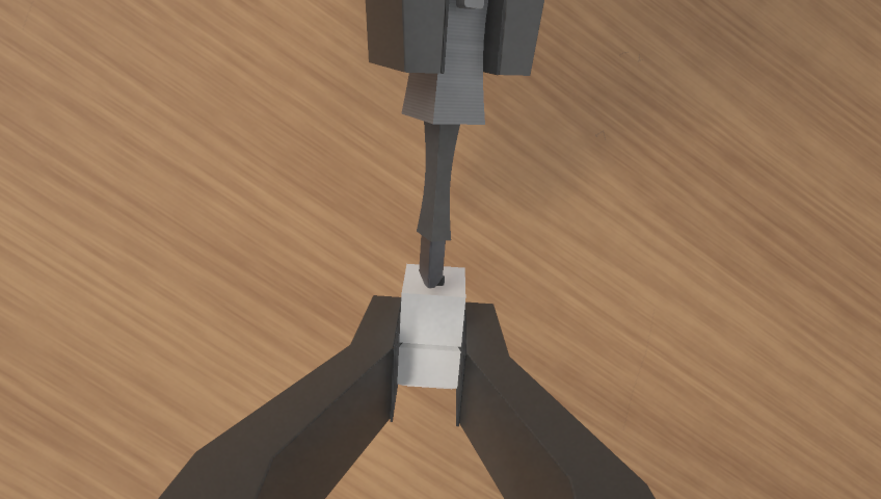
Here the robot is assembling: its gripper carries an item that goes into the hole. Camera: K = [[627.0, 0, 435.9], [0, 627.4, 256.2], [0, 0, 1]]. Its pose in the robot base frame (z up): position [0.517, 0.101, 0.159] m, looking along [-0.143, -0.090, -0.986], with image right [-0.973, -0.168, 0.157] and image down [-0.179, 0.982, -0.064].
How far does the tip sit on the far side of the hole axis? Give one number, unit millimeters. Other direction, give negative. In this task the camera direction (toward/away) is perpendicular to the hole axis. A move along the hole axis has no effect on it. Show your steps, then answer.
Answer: Tip at (429,286), hole at (434,279)
Gap along the axis ≈ 1.5 mm
Pushed straight in, it lands at (429,292)
Its miss has a component of 13.2 px to the near side
Scale that way ≈ 2.07 px/mm
Offset = 13.2 / 2.07 = 6.4 mm
Answer: -6.4
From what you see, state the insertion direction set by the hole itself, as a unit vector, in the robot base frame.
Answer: [-0.16, 0.87, -0.46]
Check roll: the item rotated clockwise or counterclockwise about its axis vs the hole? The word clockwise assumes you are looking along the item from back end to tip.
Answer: Counterclockwise
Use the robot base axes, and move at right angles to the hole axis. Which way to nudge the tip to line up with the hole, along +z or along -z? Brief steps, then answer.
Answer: Move right ≈ 1.0 mm, along [-0.98, -0.10, 0.15]
Move to the far side ≈ 6.3 mm, along [-0.08, -0.48, -0.87]
z: 1.0 × 0.15 + 6.3 × -0.87 = -5.3 mm
Answer: -z
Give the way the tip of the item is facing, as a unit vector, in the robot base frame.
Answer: [-0.15, 0.91, -0.39]
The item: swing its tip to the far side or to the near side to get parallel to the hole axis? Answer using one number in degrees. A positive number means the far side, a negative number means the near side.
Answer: 5
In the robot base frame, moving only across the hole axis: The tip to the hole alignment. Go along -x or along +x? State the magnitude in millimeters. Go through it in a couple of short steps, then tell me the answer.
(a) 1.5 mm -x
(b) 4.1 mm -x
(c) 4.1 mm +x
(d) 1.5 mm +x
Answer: Move right ≈ 1.0 mm, along [-0.98, -0.10, 0.15]
Move to the far side ≈ 6.3 mm, along [-0.08, -0.48, -0.87]
x: 1.0 × -0.98 + 6.3 × -0.08 = -1.5 mm
Answer: a
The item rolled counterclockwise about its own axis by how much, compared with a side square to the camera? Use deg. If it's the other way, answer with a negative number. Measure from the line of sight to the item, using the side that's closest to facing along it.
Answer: 27
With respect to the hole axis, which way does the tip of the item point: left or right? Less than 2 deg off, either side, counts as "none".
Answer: none
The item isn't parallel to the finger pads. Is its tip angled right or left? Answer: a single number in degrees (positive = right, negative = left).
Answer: -1
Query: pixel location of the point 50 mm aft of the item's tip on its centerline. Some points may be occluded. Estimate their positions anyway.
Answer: (448,32)
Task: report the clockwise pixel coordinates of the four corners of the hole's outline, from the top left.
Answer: (425,273), (444,274), (444,286), (424,284)
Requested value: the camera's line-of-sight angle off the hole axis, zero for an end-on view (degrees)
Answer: 64 deg
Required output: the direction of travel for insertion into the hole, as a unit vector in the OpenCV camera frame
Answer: [-0.07, 0.91, 0.40]
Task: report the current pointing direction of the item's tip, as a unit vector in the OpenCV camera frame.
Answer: [-0.07, 0.95, 0.32]
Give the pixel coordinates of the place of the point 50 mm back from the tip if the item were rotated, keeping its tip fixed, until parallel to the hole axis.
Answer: (447,33)
